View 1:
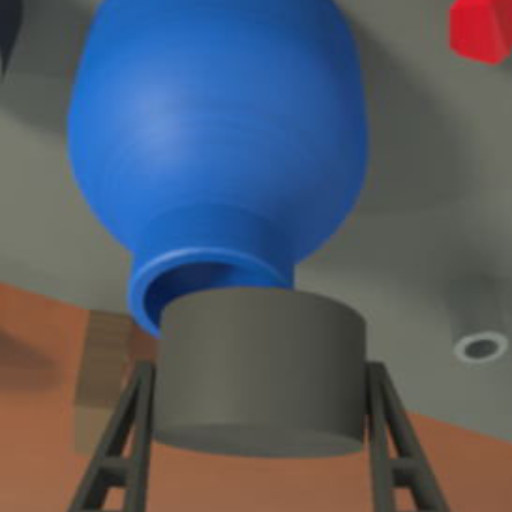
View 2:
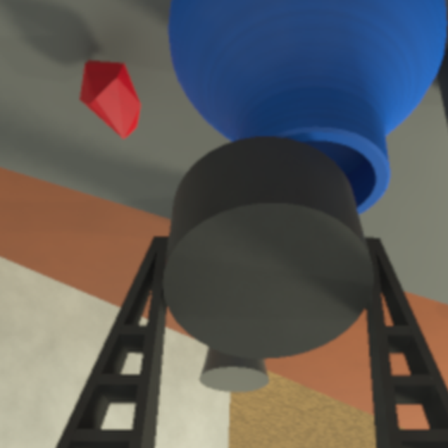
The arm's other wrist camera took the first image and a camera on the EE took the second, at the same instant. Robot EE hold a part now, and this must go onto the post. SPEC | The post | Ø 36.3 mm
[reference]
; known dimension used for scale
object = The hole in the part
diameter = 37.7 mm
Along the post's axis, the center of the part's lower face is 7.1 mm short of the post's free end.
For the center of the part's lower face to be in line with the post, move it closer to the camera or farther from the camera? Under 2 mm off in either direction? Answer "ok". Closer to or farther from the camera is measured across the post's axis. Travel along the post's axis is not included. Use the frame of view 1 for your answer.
Farther
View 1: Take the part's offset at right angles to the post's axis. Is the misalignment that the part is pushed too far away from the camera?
No
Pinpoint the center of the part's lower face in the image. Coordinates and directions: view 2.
(264,216)
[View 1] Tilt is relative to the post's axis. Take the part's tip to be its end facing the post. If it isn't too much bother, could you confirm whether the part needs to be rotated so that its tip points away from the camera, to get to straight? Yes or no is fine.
Yes
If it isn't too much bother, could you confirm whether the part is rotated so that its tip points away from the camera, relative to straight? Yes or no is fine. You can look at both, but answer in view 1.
No
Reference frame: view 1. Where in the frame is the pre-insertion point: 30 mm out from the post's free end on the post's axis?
(205,430)
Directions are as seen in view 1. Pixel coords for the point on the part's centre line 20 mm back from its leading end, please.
(259,419)
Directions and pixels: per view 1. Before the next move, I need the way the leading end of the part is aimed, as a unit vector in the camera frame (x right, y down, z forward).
[0.05, -0.97, 0.24]
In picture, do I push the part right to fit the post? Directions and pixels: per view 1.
No
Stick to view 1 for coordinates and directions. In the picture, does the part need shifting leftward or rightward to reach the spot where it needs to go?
It needs shifting leftward.
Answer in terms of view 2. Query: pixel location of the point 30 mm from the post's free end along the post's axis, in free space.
(317,296)
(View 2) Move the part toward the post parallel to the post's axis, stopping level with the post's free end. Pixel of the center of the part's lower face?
(264,192)
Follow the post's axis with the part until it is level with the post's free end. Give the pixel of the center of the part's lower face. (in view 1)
(264,298)
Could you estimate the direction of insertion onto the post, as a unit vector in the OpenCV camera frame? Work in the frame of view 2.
[0.00, -0.85, 0.53]
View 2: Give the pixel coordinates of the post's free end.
(312,184)
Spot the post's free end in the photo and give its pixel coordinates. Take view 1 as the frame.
(211,308)
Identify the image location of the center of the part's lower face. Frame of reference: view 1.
(264,325)
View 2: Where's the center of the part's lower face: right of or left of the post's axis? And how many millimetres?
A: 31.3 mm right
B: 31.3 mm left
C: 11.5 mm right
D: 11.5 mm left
D
